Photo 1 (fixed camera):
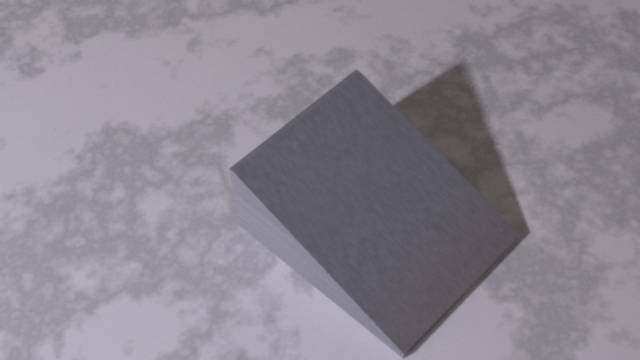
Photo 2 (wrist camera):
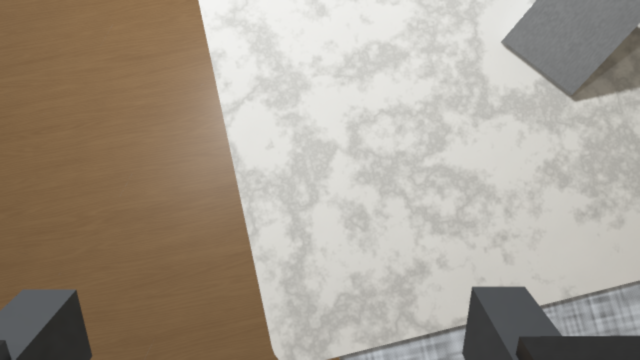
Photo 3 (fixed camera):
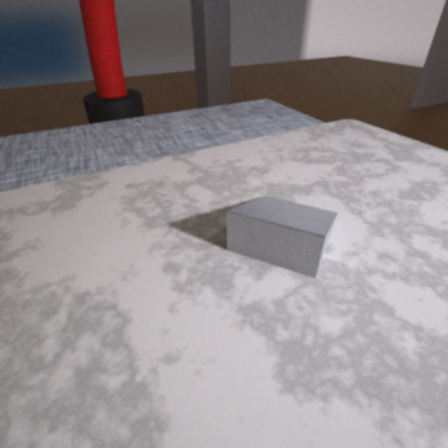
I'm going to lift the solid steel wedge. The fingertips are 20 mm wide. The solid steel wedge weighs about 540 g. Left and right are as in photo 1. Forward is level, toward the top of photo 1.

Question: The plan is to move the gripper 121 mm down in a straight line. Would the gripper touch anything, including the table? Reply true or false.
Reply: false
